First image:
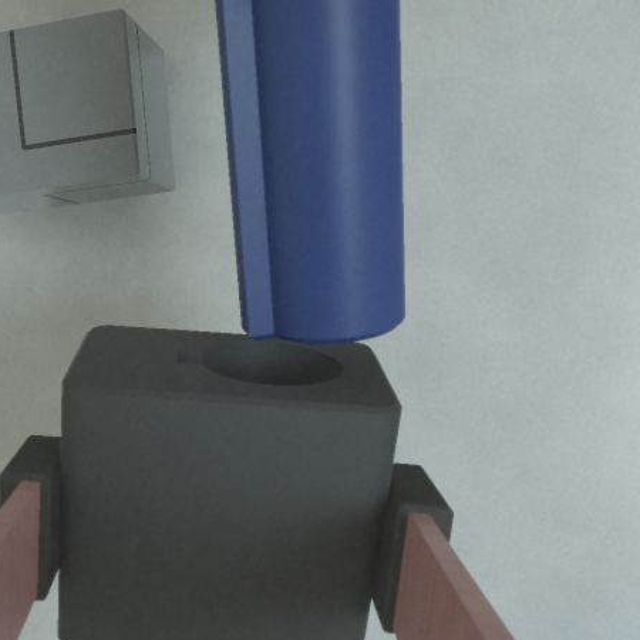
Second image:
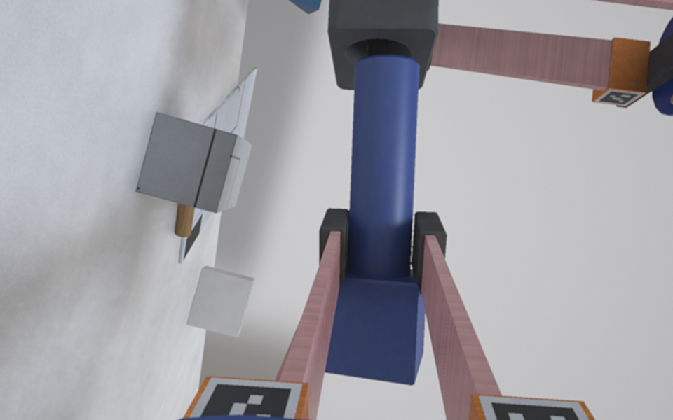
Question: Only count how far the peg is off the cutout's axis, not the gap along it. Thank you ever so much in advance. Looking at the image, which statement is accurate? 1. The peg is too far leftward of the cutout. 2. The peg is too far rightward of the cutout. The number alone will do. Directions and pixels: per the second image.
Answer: 2
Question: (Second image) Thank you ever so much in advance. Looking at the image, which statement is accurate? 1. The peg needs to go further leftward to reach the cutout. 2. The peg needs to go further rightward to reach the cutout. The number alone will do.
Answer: 1
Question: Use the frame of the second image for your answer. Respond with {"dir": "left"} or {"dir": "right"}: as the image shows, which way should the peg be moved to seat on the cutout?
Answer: {"dir": "left"}
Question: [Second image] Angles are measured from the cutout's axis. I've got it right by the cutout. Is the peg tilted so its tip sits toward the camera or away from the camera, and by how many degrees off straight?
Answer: Tip toward the camera, 9°
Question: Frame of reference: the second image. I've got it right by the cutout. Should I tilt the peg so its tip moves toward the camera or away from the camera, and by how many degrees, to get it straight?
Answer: Tip away from the camera, 9°
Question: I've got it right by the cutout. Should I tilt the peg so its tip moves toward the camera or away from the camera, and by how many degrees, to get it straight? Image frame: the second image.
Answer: Tip away from the camera, 9°
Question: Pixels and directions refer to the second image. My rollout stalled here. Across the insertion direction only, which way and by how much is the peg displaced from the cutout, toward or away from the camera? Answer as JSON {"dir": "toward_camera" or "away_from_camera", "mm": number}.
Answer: {"dir": "toward_camera", "mm": 10.3}
